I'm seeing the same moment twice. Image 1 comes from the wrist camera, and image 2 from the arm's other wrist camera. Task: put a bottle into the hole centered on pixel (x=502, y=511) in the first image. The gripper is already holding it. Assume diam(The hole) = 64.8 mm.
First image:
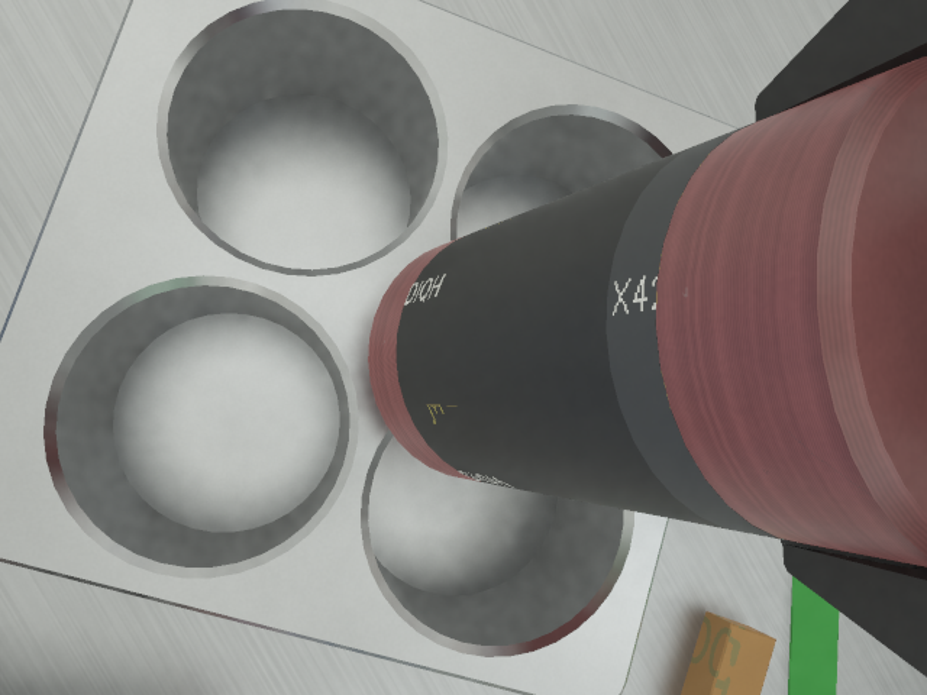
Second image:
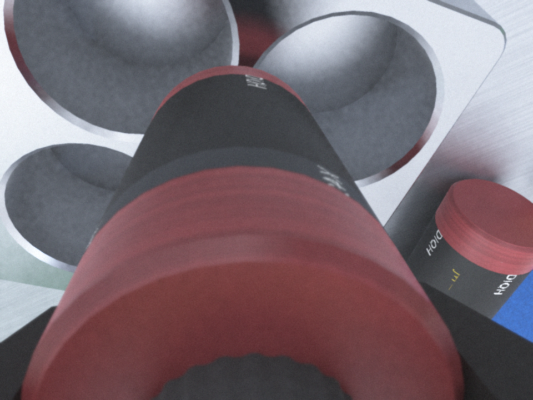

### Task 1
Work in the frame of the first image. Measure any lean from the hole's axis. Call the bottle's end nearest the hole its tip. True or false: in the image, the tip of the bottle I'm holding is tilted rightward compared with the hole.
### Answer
False
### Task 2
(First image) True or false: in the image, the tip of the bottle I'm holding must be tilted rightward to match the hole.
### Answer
True
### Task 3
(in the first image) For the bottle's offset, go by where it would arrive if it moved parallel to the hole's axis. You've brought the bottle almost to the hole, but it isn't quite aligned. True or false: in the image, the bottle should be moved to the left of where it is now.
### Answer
False
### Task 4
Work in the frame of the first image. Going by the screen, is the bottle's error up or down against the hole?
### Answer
The error is up on the screen.
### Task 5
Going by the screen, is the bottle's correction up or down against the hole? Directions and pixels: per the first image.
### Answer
The correction is down on the screen.
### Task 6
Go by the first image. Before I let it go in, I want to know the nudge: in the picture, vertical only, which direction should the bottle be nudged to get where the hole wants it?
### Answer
Down
